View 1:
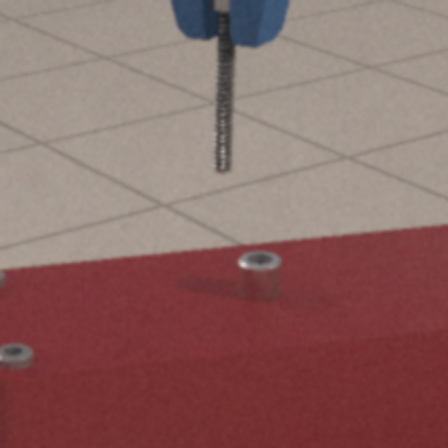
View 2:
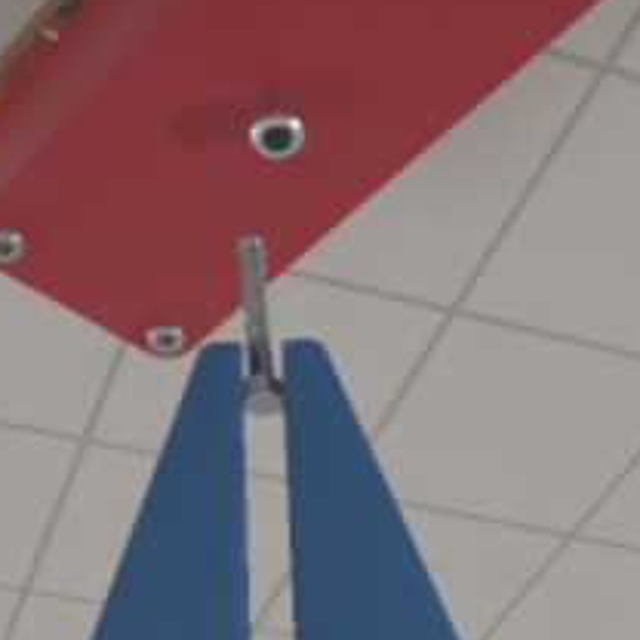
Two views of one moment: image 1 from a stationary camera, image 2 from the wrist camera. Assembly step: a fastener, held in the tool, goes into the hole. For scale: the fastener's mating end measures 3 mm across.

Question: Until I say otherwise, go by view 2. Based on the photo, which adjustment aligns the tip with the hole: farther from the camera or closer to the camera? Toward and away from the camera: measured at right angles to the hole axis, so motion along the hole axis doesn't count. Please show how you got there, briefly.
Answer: View 2: tip at (250, 244), hole at (277, 139)
View 1: tip at (222, 170), hole at (259, 258)
Let g be the gap along the axis, d the offset away from view 2's camera, and s the offset to the right in view 2
s ≈ -4.2 mm
In view 2 it looks 12.8 mm out along the axis: 0.6 g + 0.8 d + 0.02 s = 12.8
In view 1 it looks 13.3 mm out along the axis: 0.92 g - 0.33 d - 0.19 s = 13.3
Solving: g = 15.3 mm, d = 4.7 mm
So: closer
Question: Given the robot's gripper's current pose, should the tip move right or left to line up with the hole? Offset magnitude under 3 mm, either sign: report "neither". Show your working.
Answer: Tip at (250, 244), hole at (277, 139)
Gap along the axis ≈ 15.2 mm
Pushed straight in, it lands at (246, 169)
Its miss has a component of 32.2 px left
Scale that way ≈ 7.6 px/mm
Offset = 32.2 / 7.6 = 4.2 mm
So: right
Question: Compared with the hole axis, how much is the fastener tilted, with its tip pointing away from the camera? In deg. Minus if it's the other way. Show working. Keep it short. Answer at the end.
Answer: If it were straight, the fastener would be seen about 41° from end-on
It's seen about 41° from end-on
Its rear end leans 41 - 41 = 0°
So: 0
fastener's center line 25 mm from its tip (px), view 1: (227, 5)
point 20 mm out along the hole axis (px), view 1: (262, 136)
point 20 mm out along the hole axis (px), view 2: (284, 240)
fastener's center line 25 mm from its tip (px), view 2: (262, 389)
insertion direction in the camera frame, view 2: [-0.03, -0.74, 0.67]
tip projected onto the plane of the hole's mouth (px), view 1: (221, 263)
